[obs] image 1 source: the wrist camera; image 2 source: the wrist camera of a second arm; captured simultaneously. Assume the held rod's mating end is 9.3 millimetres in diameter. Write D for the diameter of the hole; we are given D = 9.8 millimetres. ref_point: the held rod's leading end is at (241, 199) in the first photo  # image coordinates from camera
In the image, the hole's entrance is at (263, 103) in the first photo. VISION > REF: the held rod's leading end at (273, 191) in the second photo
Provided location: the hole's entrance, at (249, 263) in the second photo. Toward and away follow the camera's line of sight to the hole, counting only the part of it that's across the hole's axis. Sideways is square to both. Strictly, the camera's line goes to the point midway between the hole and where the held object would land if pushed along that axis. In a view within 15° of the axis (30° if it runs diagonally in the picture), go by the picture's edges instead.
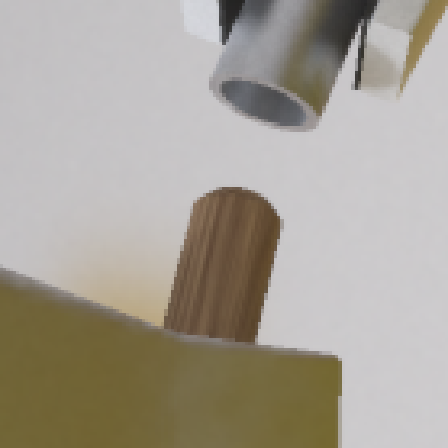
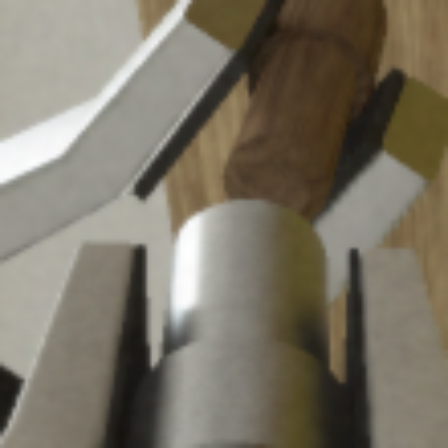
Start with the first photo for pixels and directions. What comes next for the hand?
Tilt the held rod's rear end 7 degrees to the left and 6 degrees further from the camera, pivoting on its tip. Move the held rod 2 mm to the left. Then guide it straight in.
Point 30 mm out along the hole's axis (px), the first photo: (157, 377)
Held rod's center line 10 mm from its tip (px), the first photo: (219, 292)
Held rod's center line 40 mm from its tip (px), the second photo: (327, 25)
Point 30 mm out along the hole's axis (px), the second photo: (259, 84)
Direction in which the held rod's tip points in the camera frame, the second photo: [-0.12, 0.26, -0.96]
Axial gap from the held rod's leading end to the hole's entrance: 10 mm
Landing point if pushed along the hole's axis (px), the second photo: (271, 260)
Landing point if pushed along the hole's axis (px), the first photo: (278, 109)
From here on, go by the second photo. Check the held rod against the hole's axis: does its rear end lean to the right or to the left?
Right
